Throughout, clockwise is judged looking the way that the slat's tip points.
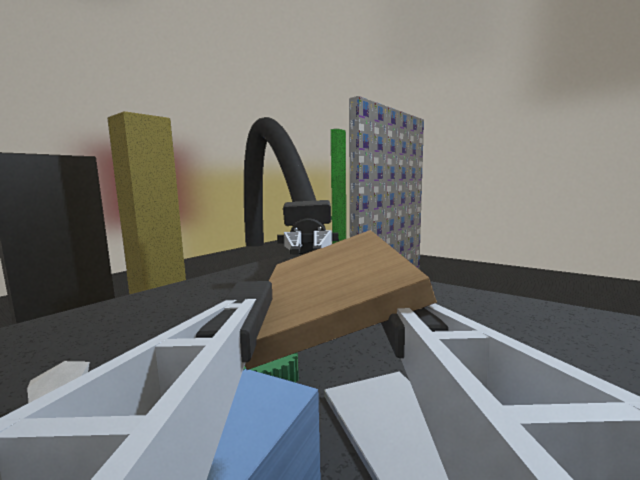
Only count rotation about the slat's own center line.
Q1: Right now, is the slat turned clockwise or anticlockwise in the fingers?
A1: Anticlockwise
